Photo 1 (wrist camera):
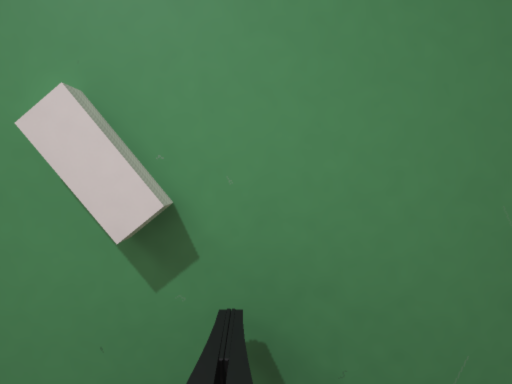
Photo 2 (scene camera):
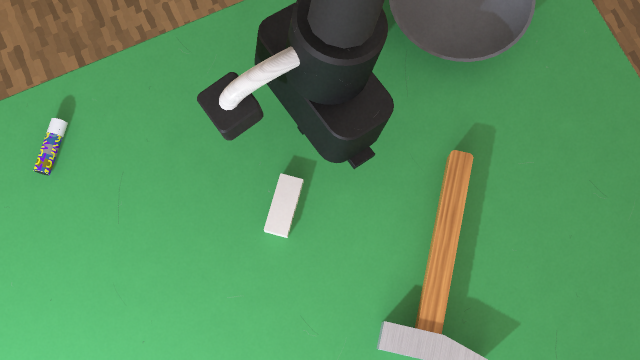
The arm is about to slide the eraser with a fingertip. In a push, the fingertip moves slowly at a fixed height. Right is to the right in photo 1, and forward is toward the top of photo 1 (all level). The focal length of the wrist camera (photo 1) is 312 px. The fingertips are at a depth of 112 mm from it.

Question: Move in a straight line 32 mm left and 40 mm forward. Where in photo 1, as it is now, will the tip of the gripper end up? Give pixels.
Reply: (139, 216)

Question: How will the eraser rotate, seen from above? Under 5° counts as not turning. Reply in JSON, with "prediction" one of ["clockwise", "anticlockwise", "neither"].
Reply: {"prediction": "neither"}

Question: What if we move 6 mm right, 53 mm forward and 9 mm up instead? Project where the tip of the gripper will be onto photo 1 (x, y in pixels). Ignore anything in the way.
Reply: (247, 180)

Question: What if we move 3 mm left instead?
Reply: (223, 326)

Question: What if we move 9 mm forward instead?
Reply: (231, 302)
